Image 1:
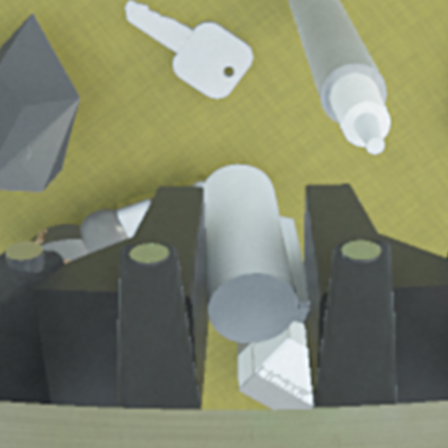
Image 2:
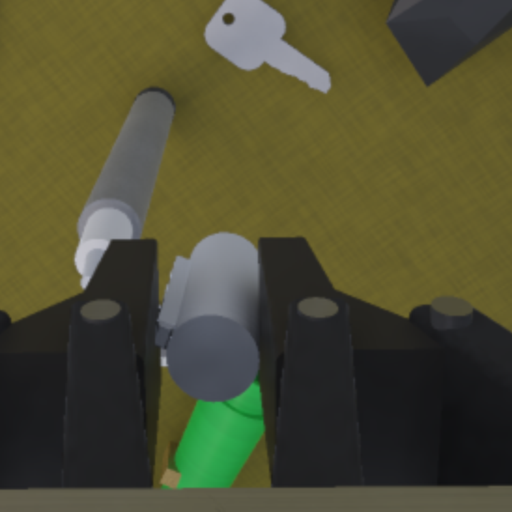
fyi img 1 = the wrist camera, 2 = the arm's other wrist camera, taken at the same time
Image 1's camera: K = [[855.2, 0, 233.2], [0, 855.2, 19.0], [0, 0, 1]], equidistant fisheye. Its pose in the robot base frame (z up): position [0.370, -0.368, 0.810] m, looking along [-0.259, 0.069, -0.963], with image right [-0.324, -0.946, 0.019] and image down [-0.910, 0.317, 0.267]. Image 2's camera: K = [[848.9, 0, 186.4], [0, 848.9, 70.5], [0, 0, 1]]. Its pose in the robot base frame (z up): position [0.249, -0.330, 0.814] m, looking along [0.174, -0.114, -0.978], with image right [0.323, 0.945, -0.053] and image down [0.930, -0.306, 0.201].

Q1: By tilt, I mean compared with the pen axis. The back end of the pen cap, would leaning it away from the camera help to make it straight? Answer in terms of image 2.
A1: Yes
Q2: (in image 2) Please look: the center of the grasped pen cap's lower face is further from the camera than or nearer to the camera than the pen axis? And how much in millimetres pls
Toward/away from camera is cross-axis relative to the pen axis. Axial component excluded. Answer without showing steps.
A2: Nearer, 10.8 mm
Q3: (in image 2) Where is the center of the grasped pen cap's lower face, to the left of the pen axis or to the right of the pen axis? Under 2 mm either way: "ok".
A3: Right
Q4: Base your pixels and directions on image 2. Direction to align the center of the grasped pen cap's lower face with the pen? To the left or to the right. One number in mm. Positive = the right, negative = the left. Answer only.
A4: -22.4
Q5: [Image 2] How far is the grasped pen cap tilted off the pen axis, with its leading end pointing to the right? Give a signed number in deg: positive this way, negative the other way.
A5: 3
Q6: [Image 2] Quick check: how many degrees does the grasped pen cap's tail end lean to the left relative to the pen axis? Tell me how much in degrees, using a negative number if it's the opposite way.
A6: 3
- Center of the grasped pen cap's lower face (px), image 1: (237, 196)
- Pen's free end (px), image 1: (375, 145)
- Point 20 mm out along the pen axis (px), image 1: (397, 198)
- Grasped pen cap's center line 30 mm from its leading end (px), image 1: (252, 303)
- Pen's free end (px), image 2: (89, 283)
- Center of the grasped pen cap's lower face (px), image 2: (225, 267)
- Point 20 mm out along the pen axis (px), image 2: (67, 341)
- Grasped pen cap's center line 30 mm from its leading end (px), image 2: (213, 354)
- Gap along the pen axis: 5.7 mm
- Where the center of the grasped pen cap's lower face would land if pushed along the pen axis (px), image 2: (225, 253)
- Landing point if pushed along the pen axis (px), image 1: (236, 181)
